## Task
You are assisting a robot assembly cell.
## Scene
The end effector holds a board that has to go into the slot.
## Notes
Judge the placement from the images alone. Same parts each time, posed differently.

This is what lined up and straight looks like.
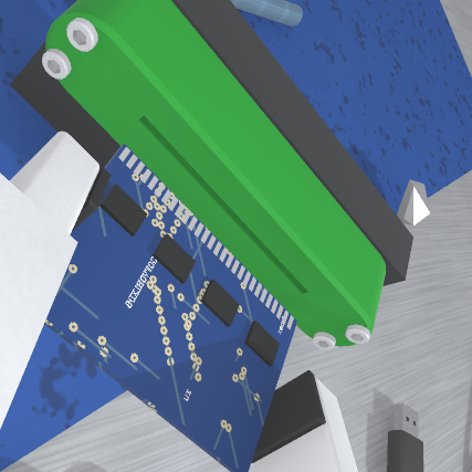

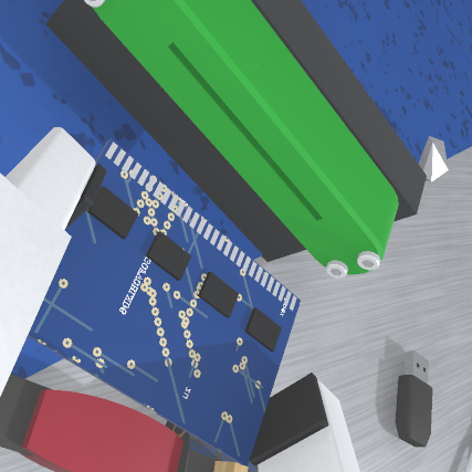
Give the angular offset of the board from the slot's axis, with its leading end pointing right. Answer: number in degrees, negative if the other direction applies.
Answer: -4
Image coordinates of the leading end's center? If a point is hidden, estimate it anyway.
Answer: [213, 228]
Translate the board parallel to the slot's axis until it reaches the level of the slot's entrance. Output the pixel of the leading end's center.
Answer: [261, 141]
